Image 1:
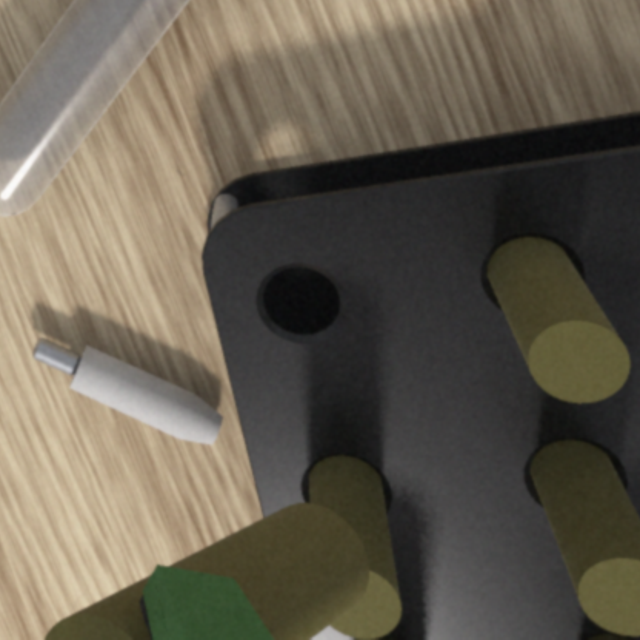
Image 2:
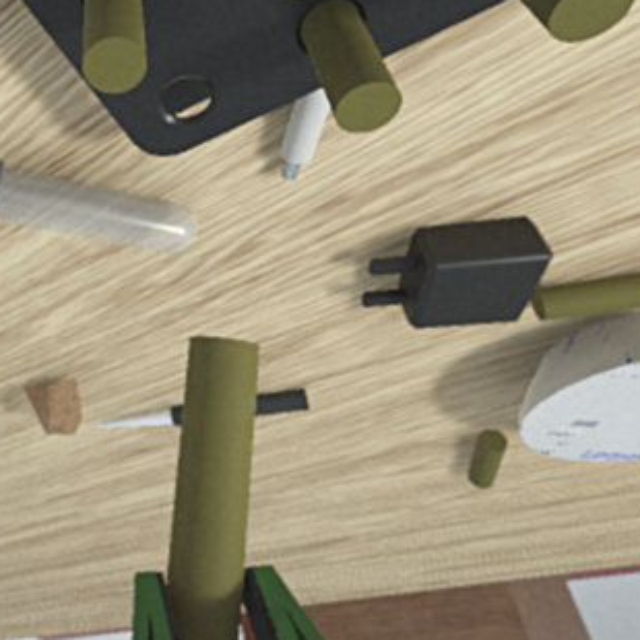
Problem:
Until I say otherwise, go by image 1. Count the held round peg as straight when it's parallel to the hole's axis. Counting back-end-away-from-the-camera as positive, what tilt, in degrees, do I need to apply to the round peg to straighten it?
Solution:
19 degrees
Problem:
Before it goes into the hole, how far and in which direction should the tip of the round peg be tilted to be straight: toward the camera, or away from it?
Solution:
19° toward the camera
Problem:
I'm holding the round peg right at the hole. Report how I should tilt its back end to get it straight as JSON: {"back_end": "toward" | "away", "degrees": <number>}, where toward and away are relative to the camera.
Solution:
{"back_end": "away", "degrees": 19}
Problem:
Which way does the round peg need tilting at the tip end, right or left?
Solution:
Left
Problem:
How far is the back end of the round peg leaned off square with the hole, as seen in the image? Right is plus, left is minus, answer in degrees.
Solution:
-21°
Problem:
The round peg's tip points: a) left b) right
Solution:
b
